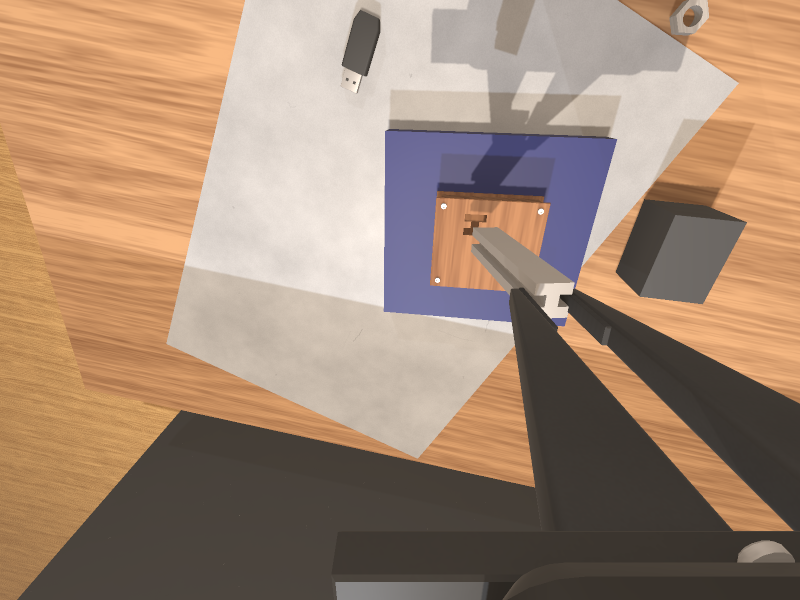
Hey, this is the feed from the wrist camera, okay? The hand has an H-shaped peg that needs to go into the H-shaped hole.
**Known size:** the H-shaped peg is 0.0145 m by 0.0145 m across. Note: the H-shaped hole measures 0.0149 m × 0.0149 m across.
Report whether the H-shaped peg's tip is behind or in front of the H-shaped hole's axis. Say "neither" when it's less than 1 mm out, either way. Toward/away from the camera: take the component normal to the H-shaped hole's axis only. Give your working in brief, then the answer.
Tip at (484, 239), H-shaped hole at (474, 225)
Gap along the axis ≈ 43.5 mm
Pushed straight in, it lands at (478, 219)
Its miss has a component of 4.6 px toward the viewer
Scale that way ≈ 1.4 px/mm
Offset = 4.6 / 1.4 = 3.3 mm
So: in front

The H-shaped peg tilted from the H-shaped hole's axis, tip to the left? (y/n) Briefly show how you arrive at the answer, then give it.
Tip at (484, 239)
50 mm back along its center line: (515, 267)
If it were straight, that would be at (493, 274)
The difference has a component of 23.2 px to the right
At about 2.22 px/mm, that's 23.2 / 2.22 = 10.5 mm
Its back end leans asin(10.5 / 50) = 12° that way, so its tip points to the left
So: yes

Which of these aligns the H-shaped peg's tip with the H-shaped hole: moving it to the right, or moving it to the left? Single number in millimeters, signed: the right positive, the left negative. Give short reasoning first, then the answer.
Tip at (484, 239), H-shaped hole at (474, 225)
Gap along the axis ≈ 43.5 mm
Pushed straight in, it lands at (478, 219)
Its miss has a component of 5.3 px to the right
Scale that way ≈ 1.49 px/mm
Offset = 5.3 / 1.49 = 3.6 mm
So: -3.6
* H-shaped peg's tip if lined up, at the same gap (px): (479, 246)
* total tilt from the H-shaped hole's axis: 12 degrees
